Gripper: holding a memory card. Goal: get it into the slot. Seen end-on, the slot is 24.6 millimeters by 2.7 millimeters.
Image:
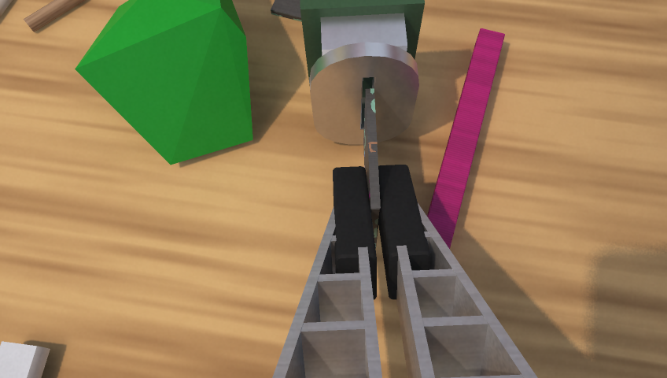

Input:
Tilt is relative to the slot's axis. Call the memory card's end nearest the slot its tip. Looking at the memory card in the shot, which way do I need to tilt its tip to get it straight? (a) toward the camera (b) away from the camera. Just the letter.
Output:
a

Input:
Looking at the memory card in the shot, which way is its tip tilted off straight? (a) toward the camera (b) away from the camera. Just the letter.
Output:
b

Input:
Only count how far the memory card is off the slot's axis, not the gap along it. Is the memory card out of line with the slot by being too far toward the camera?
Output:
No
